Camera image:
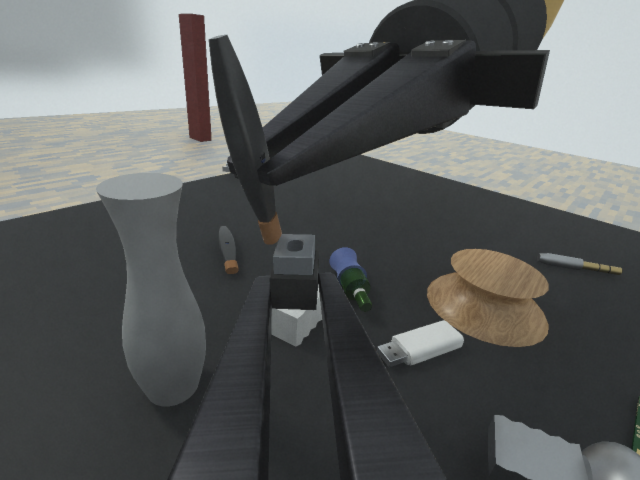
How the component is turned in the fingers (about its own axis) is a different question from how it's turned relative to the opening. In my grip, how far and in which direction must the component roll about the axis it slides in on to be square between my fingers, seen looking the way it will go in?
22° clockwise
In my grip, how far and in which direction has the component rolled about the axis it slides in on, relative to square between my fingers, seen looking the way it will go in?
22° counterclockwise
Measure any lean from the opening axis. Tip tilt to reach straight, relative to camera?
8° toward the camera.
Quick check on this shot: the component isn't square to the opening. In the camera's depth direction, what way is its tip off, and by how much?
Away from the camera, 8°
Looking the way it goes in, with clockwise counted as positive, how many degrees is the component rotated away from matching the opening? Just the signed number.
+16
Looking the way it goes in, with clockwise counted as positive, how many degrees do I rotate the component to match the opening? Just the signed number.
-16
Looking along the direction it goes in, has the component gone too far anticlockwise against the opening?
No
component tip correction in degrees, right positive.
-9
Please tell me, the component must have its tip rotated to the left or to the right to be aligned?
To the left.
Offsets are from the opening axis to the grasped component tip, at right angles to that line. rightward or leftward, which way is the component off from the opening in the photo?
leftward
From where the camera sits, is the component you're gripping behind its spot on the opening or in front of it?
Behind
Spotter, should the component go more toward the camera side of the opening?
Yes
